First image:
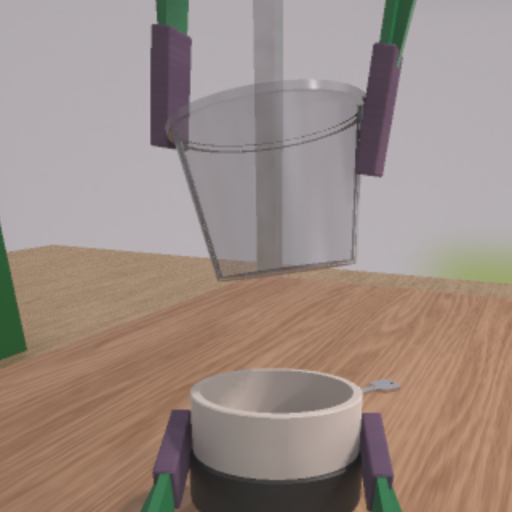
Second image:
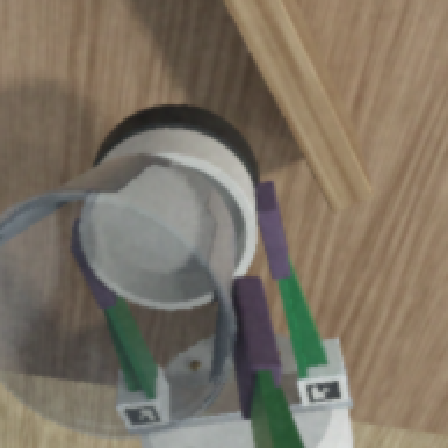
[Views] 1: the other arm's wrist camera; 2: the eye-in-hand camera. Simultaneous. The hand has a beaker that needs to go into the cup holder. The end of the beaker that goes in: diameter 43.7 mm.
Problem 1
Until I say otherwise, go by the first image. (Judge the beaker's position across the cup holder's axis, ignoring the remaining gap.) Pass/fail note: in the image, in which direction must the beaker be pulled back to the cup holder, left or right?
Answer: Left
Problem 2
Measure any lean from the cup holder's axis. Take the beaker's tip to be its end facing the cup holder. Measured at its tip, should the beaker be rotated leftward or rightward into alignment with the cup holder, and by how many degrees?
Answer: Leftward, 8.4°
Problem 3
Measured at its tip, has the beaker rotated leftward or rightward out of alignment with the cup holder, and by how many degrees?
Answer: Rightward, 8.4°
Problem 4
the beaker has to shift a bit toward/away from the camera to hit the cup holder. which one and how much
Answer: toward, 17.4 mm
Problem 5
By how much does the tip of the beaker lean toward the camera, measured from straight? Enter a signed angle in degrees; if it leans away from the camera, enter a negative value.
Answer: 6.2°
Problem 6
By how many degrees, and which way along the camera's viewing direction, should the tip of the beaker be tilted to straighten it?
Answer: 6.2° away from the camera
